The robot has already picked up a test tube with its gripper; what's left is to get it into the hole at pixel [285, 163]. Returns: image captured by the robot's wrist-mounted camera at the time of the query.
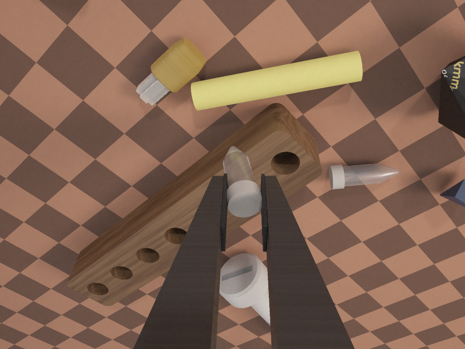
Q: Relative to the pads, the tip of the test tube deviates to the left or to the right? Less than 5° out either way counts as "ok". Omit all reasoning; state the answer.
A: left

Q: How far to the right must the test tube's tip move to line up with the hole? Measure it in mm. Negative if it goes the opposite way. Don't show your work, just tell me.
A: 26.2

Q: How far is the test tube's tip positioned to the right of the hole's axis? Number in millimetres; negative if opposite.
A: -26.2

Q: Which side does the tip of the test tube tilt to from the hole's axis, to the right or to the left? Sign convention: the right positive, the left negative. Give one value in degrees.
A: -9

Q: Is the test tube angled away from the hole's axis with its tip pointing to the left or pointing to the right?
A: left

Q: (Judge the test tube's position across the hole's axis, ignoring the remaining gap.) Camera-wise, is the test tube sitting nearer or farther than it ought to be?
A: nearer

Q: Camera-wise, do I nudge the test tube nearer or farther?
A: farther
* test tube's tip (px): [232, 148]
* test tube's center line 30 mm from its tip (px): [242, 188]
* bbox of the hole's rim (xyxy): [270, 151, 299, 174]
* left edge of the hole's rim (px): [270, 164]
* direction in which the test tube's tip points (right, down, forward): [-0.13, -0.62, 0.77]
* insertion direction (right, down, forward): [0.02, -0.63, 0.78]
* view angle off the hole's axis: 38°
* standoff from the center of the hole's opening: 9.7 mm
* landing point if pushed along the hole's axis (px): [233, 137]
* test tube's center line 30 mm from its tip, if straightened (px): [231, 189]
